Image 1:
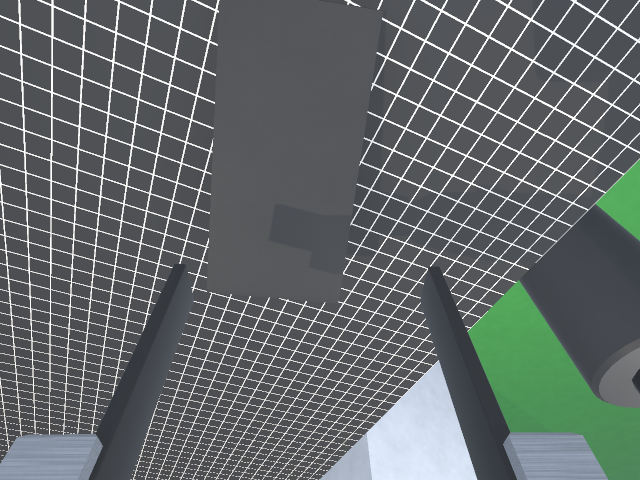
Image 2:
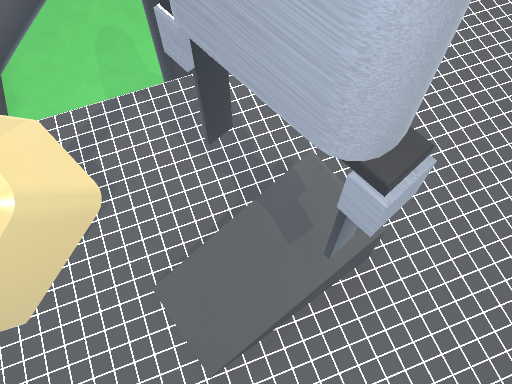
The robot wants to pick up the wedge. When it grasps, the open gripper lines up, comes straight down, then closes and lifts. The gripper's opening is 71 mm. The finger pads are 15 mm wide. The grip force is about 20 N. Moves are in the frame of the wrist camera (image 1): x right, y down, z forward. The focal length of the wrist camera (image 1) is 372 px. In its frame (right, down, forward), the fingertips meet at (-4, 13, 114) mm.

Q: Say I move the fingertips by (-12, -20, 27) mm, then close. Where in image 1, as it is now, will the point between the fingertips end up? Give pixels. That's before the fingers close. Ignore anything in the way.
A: (278, 220)

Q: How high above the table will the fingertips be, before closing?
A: 38 mm

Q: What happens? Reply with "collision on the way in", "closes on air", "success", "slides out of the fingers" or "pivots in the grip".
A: closes on air
